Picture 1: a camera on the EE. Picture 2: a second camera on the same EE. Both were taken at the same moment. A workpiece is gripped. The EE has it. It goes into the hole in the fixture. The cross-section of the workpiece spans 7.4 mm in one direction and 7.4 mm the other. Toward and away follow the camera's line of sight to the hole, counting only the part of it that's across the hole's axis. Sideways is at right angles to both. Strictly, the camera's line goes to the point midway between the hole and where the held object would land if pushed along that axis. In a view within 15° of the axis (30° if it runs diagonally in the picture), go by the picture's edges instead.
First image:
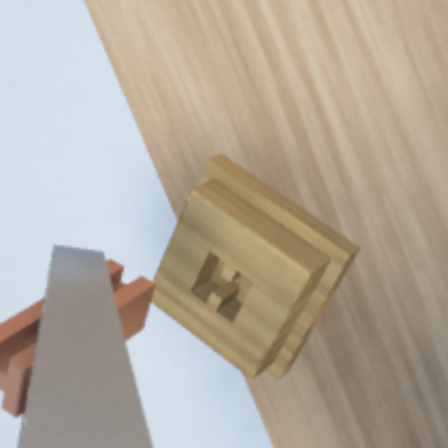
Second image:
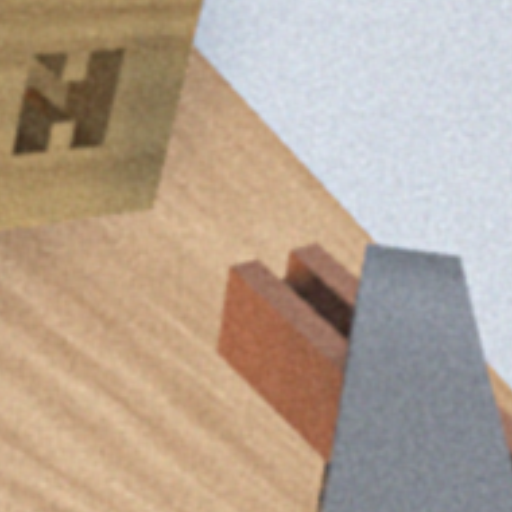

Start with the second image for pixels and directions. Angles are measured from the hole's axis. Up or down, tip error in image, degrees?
Up 2.0°
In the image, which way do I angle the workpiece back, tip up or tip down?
Tip down
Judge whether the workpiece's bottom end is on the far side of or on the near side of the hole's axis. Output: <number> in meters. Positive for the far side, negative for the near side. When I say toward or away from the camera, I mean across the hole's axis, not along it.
0.007
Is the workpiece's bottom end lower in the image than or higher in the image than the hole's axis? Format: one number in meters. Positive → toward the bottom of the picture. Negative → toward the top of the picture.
0.001
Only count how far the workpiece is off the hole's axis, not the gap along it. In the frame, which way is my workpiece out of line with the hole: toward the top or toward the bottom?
bottom
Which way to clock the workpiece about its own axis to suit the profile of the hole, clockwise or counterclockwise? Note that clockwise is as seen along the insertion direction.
Clockwise
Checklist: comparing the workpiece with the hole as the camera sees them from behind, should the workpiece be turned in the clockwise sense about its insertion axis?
Yes
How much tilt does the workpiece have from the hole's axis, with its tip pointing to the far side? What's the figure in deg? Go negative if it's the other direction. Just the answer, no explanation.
1.2
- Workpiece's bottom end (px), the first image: (128, 293)
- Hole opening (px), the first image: (221, 287)
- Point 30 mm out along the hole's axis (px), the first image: (96, 368)
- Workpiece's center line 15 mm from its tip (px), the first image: (59, 337)
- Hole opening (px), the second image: (68, 101)
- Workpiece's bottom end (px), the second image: (264, 295)
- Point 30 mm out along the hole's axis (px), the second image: (321, 316)
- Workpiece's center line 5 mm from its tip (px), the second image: (305, 334)
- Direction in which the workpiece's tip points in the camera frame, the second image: [-0.60, -0.56, 0.57]
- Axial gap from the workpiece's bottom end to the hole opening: 0.020 m
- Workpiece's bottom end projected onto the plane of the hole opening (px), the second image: (103, 157)
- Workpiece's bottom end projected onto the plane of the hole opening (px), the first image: (210, 244)
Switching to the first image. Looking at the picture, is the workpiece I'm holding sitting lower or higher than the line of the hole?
higher
